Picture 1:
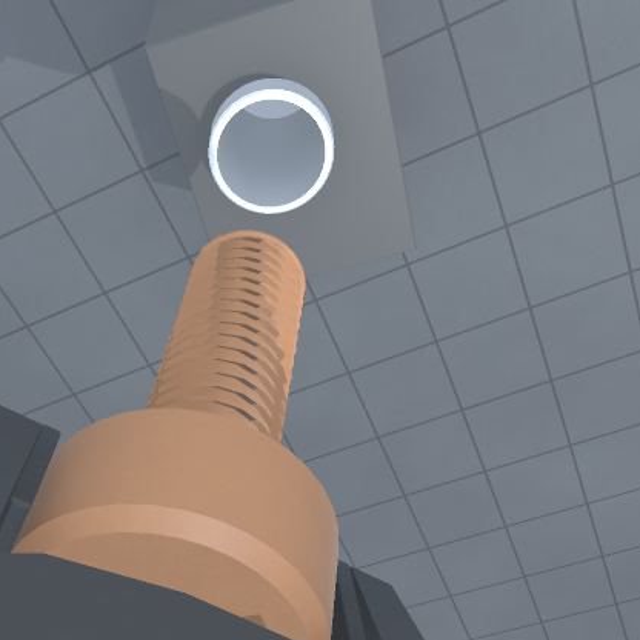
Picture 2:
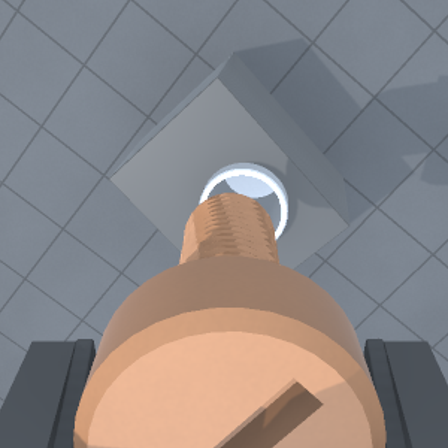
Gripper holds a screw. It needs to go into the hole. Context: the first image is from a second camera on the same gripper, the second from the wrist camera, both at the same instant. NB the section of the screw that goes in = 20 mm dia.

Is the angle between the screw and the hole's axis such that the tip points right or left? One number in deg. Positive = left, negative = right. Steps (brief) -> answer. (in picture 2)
Tip at (229, 234)
50 mm back along its center line: (229, 337)
If it were straight, that would be at (199, 345)
The difference has a component of 27.3 px right
At about 6.29 px/mm, that's 27.3 / 6.29 = 4.3 mm
Its back end leans asin(4.3 / 50) = 5° that way, so its tip points left
Answer: +5

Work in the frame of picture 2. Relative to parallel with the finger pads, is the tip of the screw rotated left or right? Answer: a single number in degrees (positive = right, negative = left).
0

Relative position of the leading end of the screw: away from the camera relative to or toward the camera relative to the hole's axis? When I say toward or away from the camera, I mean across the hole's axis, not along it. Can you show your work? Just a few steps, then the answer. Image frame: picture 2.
Picture 2: tip at (229, 234), hole at (242, 212)
Picture 1: tip at (249, 281), hole at (271, 155)
Let g be the gap along the axis, d the offset away from picture 2's camera, and s the offset to the right in picture 2
s ≈ -1.7 mm
In picture 2 it looks 5.3 mm out along the axis: 0.34 g + 0.94 d + 0.01 s = 5.3
In picture 1 it looks 20.0 mm out along the axis: 0.39 g - 0.71 d - 0.59 s = 20.0
Solving: g = 35.6 mm, d = -7.2 mm
Answer: Toward
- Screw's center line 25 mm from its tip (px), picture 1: (228, 362)
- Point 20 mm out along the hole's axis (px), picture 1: (269, 202)
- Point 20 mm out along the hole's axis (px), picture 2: (236, 239)
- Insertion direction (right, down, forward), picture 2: [0.10, -0.42, 0.90]
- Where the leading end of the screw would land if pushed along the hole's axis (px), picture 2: (242, 186)
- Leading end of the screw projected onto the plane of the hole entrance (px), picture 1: (253, 188)

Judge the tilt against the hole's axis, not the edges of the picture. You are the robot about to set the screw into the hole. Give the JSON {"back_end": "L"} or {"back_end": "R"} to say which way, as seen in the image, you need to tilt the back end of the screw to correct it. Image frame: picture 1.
{"back_end": "R"}

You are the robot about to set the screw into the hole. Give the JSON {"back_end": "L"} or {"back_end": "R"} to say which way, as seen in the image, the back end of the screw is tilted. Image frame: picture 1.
{"back_end": "L"}
